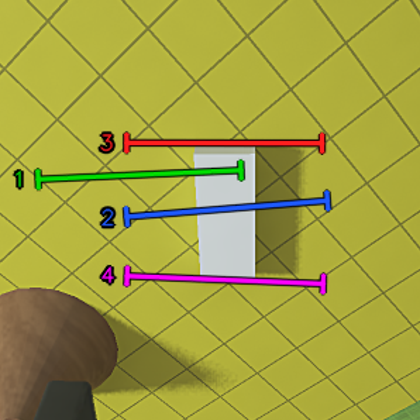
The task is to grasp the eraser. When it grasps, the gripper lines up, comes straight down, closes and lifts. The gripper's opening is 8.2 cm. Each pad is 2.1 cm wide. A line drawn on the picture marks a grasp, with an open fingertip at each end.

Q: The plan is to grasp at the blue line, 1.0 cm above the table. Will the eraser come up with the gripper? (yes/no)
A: yes
